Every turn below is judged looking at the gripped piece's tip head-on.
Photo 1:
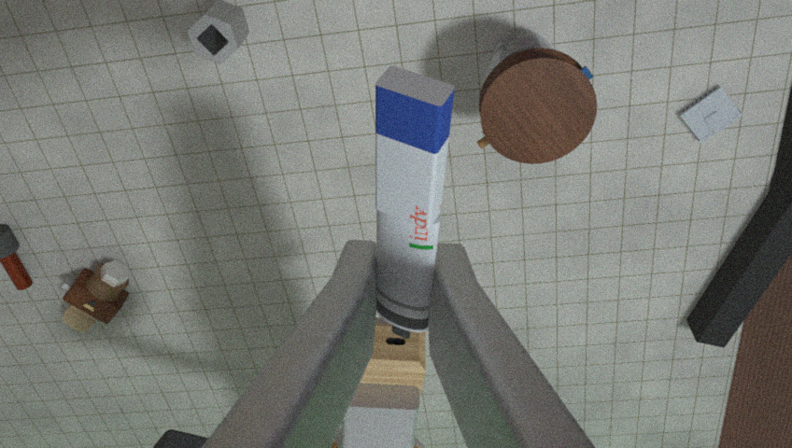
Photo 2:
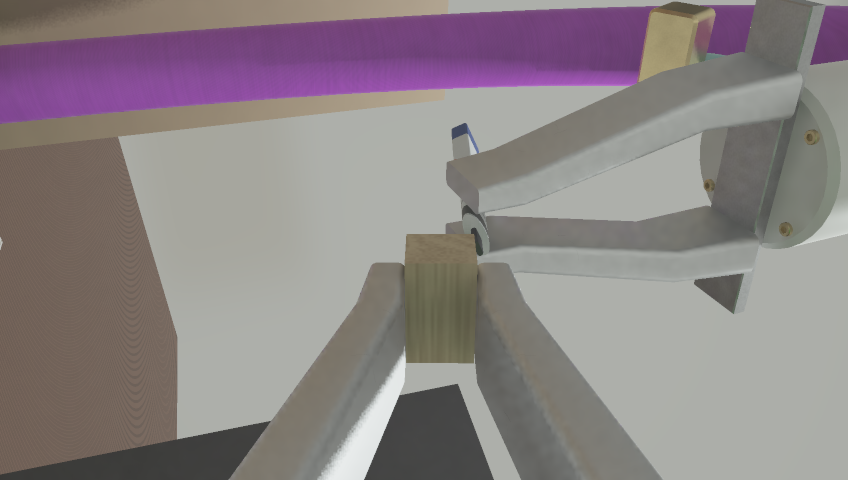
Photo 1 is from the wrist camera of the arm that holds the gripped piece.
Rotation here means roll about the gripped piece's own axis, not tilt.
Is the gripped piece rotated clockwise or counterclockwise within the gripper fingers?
Counterclockwise
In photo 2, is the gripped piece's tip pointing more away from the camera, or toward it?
Toward
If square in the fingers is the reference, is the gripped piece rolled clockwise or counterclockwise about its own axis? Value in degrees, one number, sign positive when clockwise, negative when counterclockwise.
-25
